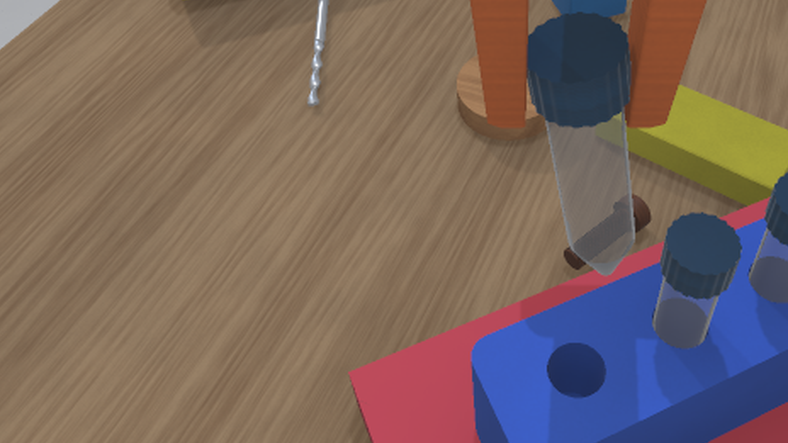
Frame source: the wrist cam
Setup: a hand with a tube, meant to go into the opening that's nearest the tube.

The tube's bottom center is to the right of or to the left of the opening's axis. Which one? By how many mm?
Right, 3.2 mm

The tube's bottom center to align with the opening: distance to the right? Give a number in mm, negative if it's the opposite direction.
-3.2
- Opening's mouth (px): (576,369)

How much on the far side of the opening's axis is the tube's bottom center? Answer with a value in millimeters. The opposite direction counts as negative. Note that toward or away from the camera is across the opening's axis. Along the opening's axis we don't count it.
2.8
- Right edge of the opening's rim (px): (605,374)
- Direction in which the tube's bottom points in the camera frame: [0.16, 0.70, 0.70]
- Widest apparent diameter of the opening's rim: 60 px
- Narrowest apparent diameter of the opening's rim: 54 px
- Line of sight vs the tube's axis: 33°
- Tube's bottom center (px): (605,268)
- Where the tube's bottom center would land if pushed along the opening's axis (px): (591,360)

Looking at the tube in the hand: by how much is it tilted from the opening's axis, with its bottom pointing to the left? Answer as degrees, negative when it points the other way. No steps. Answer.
-9

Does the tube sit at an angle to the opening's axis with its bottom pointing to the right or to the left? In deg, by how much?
Right, 9°
